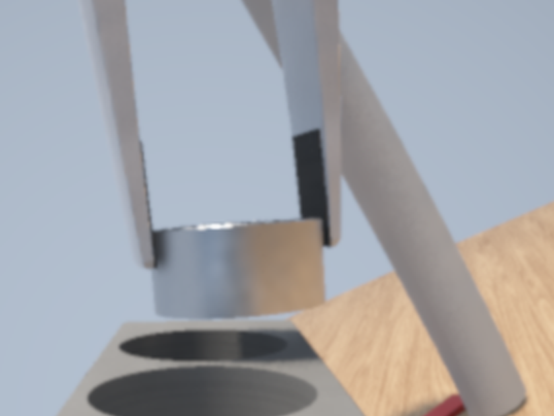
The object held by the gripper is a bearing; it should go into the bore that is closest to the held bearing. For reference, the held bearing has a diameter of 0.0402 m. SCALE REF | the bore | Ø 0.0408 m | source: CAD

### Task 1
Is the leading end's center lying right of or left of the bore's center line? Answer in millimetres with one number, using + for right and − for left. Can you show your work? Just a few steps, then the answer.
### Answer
Leading end at [240, 305], bore at [203, 343]
Gap along the axis ≈ 9.5 mm
Pushed straight in, it lands at [240, 344]
Its miss has a component of 37.2 px right
Scale that way ≈ 4.18 px/mm
Offset = 37.2 / 4.18 = 8.9 mm
Final answer: 8.9
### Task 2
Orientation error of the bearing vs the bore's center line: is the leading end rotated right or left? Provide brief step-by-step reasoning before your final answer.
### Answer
Leading end at [240, 305]
10 mm back along its center line: [237, 262]
If it were straight, that would be at [239, 262]
The difference has a component of 2.7 px left
At about 4.3 px/mm, that's 2.7 / 4.3 = 0.6 mm
Its tail end leans asin(0.6 / 10) = 3° that way, so its leading end points right
Final answer: right
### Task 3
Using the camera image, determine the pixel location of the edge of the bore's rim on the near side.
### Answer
[200, 361]
